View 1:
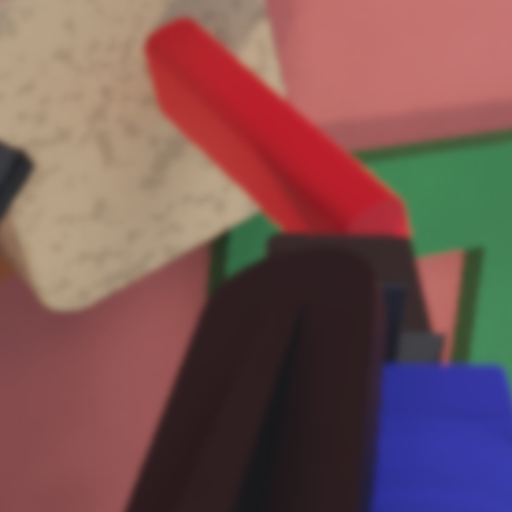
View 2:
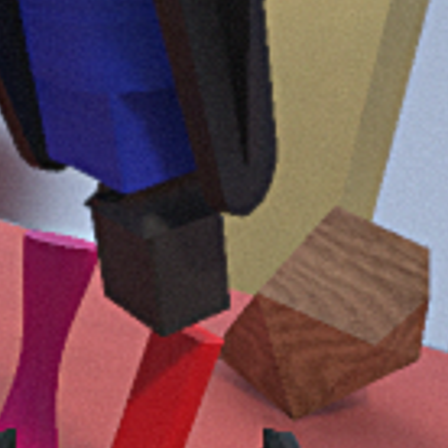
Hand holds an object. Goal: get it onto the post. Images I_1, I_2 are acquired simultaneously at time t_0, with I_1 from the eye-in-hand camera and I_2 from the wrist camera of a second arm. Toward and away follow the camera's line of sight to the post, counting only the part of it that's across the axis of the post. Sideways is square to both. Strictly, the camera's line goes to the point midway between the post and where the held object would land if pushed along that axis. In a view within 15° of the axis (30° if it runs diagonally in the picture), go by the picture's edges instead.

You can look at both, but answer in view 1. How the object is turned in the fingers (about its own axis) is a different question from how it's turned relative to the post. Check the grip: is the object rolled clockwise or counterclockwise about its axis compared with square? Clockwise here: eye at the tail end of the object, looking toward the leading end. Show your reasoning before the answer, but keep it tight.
Across its leading end, its midline runs from (257, 320) to (401, 321)
Square in the fingers, that would run from (259, 341) to (400, 301)
So it's rolled about 19° clockwise
=> clockwise
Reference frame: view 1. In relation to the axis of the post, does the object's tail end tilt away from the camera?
no
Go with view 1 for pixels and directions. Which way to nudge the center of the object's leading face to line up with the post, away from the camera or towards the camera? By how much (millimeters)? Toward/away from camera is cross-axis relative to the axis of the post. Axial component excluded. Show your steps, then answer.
View 1: leading end at (330, 321), post at (382, 253)
View 2: leading end at (165, 302), post at (189, 327)
Let g be the gap along the axis, d the offset away from view 1's camera, and s the offset downward in view 1
s ≈ 8.6 mm
In view 1 it looks 0.7 mm out along the axis: 0.75 g + 0.66 d - 0.02 s = 0.7
In view 2 it looks -5.6 mm across the axis (right is positive): 0.99 d - 0.1 s = -5.6
Solving: g = 5.4 mm, d = -4.8 mm
=> away, 4.8 mm
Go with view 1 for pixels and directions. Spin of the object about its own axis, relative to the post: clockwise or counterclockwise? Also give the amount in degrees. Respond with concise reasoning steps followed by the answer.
Across its leading end, its midline runs from (257, 320) to (401, 321)
Matched to the post, that would run from (259, 340) to (400, 302)
So it's rolled about 19° clockwise
=> clockwise, 19 degrees
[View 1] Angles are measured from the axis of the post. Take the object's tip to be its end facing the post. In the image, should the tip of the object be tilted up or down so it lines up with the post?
down
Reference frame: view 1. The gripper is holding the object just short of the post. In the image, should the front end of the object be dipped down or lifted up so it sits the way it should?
down
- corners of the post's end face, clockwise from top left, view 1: (342, 223), (402, 189), (419, 282), (362, 316)
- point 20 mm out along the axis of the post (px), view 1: (493, 355)
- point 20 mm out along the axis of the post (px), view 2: (224, 227)
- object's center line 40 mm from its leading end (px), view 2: (136, 75)
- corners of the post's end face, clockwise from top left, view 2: (151, 313), (173, 312), (228, 341), (207, 345)
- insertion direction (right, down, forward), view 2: [-0.31, 0.92, 0.25]
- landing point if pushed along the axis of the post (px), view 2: (156, 329)
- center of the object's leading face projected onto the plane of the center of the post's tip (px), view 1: (302, 294)
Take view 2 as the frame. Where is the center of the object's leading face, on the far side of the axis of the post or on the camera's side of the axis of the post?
camera's side
